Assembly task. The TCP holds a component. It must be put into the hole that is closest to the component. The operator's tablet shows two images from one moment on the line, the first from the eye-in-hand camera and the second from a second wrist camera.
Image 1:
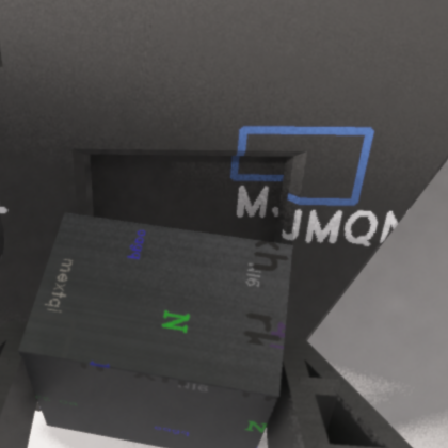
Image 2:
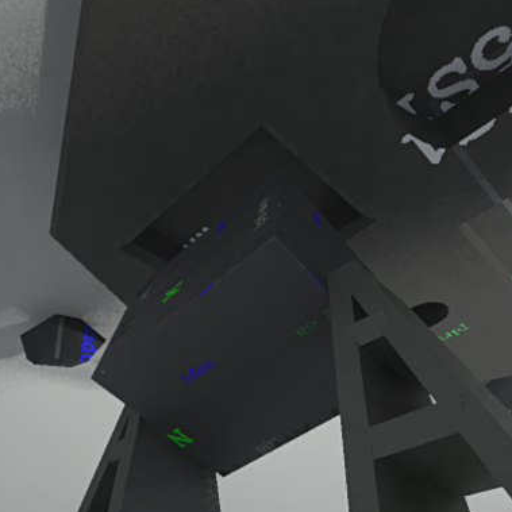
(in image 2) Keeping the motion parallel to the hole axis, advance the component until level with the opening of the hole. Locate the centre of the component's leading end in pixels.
(252, 229)

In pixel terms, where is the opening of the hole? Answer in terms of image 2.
(246, 234)

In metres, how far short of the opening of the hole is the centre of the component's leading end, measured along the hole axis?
0.0167 m

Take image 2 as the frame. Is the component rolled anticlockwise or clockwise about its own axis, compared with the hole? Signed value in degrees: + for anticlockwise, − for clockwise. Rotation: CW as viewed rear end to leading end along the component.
-2

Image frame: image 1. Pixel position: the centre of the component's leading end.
(173, 278)

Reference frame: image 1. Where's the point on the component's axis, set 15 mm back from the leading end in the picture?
(159, 346)

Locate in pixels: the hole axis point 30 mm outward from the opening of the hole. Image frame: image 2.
(254, 347)

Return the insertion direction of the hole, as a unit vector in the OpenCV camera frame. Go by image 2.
[-0.07, -0.81, 0.58]

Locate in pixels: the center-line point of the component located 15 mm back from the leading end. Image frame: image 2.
(251, 330)

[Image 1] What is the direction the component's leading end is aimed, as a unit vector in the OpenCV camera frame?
[0.20, -0.83, 0.52]

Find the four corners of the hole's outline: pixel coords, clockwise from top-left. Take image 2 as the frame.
(129, 248), (262, 131), (364, 221), (235, 305)

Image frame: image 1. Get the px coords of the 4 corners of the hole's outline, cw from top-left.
(82, 158), (295, 160), (274, 297), (91, 292)

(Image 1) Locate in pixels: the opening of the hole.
(184, 232)

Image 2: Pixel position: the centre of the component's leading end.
(257, 287)

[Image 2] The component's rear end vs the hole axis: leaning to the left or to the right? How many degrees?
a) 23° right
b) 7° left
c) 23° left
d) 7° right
b

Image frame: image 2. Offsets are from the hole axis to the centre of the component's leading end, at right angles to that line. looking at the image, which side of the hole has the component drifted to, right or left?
right

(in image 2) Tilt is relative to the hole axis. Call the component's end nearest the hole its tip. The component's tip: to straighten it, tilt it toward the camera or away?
Toward, by 21°.

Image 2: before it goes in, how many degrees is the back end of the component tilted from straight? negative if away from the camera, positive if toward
+21°

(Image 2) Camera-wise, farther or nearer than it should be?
Nearer

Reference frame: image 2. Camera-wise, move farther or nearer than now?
Farther

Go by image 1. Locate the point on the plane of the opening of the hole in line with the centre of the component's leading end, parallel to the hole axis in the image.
(174, 233)
